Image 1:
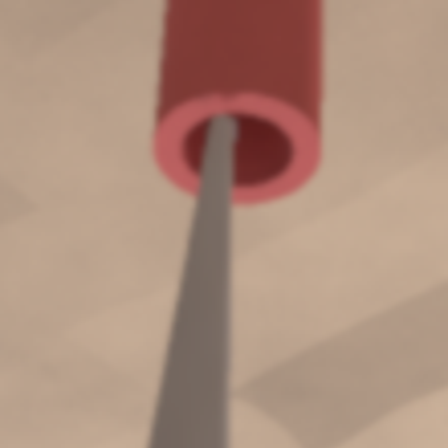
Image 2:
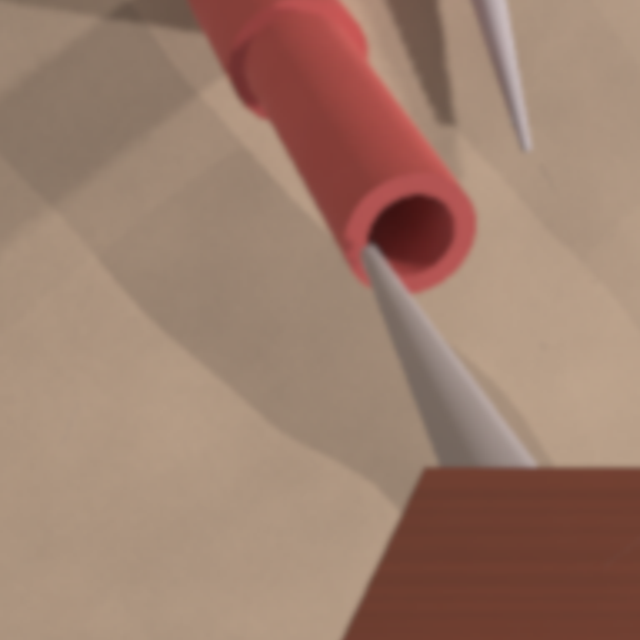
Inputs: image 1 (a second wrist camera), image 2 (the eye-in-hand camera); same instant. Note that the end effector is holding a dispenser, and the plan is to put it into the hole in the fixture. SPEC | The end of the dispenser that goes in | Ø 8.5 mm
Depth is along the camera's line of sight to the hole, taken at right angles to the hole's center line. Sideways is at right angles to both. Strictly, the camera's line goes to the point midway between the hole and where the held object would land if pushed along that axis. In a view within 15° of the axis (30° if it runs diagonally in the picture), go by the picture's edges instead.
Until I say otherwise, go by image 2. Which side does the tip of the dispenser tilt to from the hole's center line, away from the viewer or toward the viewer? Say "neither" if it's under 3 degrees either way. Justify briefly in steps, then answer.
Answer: Tip at (367, 253)
30 mm back along its center line: (456, 413)
If it were straight, that would be at (454, 403)
The difference has a component of 9.7 px away from the viewer
At about 9.48 px/mm, that's 9.7 / 9.48 = 1.0 mm
Its back end leans asin(1.0 / 30) = 2° that way, so its tip points toward the viewer
Answer: neither

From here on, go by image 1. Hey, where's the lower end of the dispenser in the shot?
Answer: (222, 121)

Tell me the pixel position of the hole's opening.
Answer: (237, 150)

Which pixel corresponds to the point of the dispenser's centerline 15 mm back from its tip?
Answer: (207, 272)

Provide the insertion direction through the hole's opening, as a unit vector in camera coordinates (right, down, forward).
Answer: [-0.02, -0.72, 0.69]

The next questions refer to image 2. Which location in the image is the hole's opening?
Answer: (411, 235)

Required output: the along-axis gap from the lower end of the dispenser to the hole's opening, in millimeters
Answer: 1.1

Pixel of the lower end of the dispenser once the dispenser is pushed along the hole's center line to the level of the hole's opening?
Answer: (365, 248)

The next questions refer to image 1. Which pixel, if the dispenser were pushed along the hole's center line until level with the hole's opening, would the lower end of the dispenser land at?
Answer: (223, 111)

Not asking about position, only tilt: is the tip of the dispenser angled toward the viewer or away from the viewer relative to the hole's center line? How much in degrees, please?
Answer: 1 degree toward

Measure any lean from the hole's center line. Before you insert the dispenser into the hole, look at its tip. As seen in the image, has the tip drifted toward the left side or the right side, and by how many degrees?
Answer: The right side, 2 degrees

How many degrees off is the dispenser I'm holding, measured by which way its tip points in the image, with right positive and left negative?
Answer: 2°
